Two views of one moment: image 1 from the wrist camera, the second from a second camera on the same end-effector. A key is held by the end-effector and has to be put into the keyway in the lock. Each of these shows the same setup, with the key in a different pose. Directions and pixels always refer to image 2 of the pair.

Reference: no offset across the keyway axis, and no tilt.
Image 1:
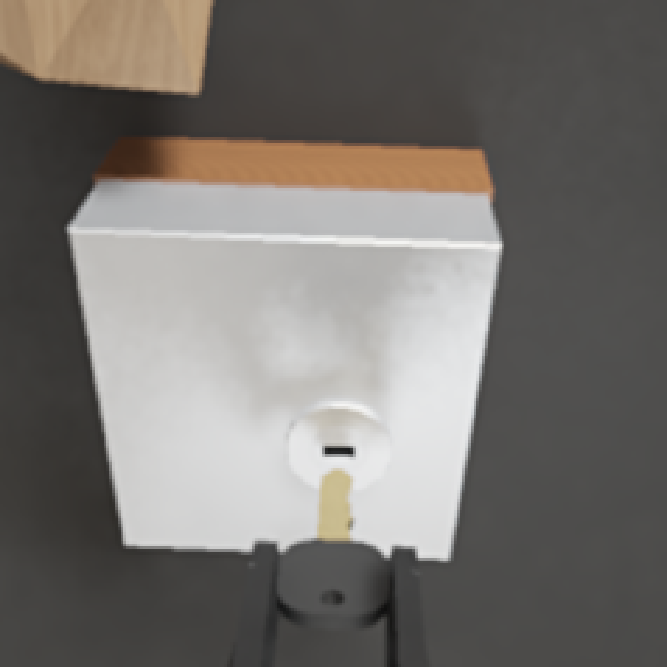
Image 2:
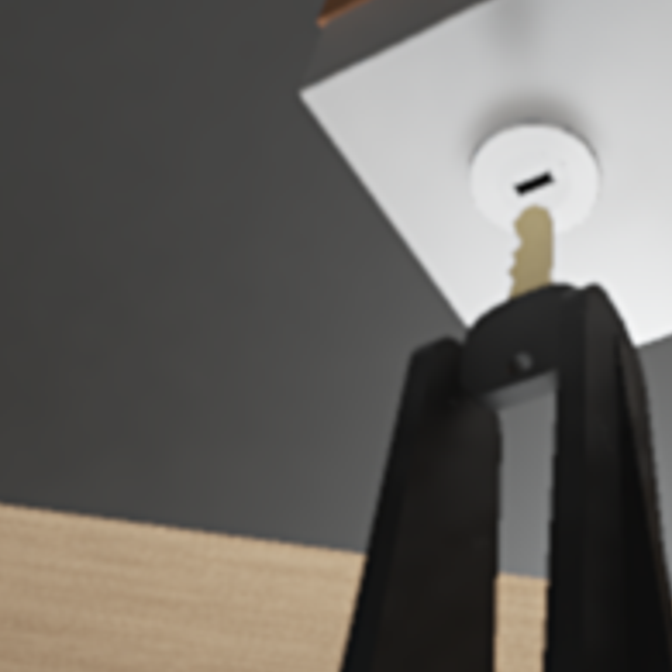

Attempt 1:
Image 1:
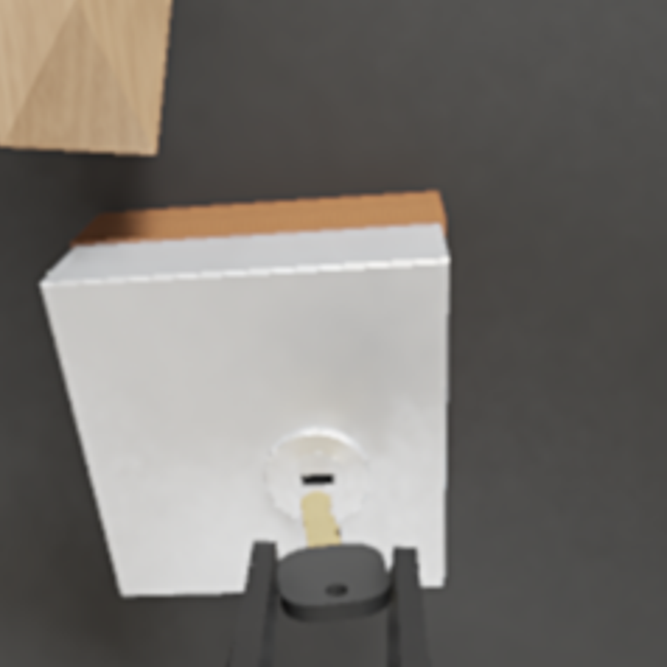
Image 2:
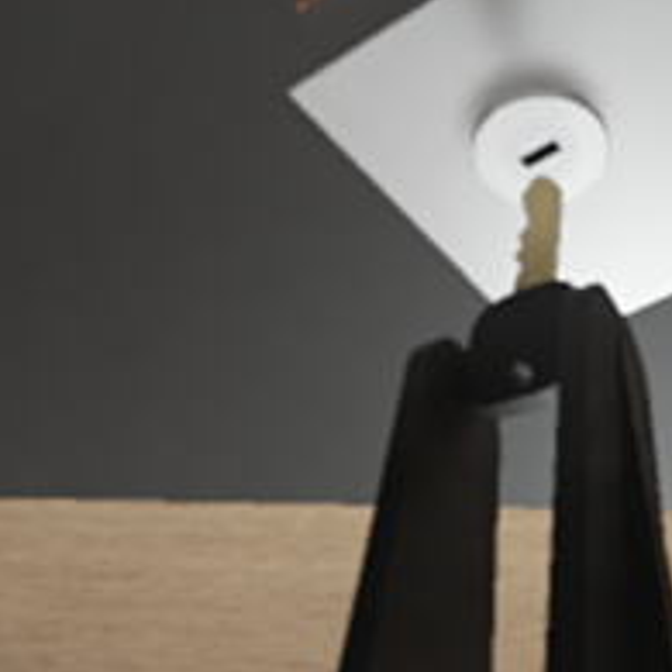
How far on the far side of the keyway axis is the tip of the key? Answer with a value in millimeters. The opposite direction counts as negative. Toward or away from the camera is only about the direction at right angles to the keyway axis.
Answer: -0.2
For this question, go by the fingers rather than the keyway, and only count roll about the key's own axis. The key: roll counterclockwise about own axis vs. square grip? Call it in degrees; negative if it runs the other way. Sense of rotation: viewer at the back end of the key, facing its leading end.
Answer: 6
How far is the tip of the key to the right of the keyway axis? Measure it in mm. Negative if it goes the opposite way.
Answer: 0.0
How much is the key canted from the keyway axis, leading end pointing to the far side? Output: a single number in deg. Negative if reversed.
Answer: -7
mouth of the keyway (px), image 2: (540, 154)
